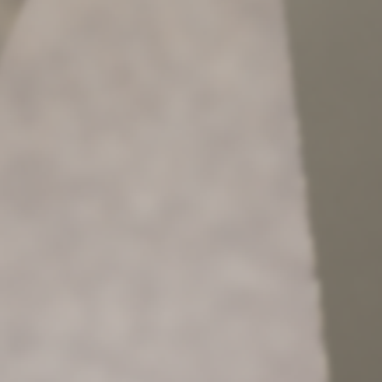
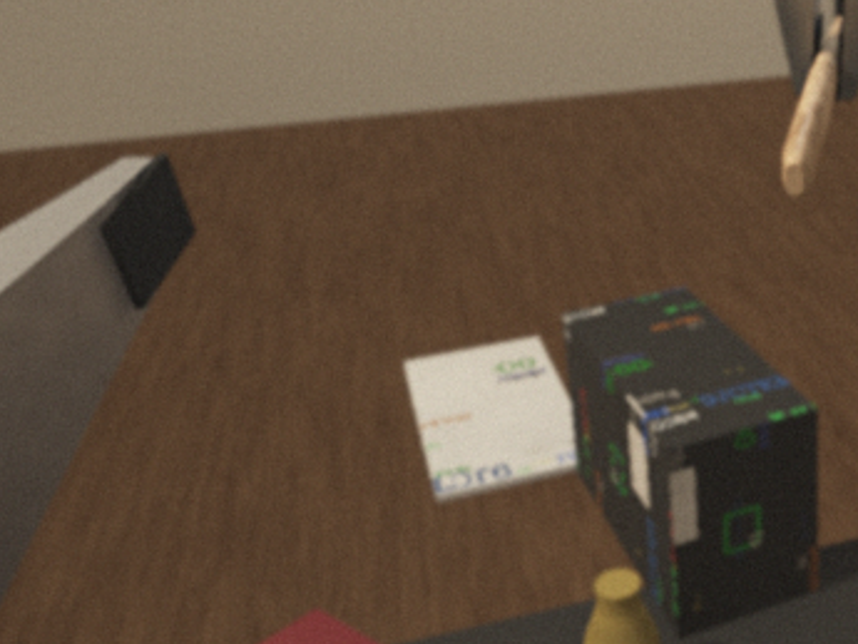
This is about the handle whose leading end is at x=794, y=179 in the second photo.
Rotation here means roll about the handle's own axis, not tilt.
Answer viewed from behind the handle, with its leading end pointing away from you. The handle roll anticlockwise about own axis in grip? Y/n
No
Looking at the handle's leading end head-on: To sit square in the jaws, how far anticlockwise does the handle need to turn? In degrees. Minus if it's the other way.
-4
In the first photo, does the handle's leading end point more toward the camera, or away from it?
Away
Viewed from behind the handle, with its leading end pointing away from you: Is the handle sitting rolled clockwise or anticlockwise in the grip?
Clockwise
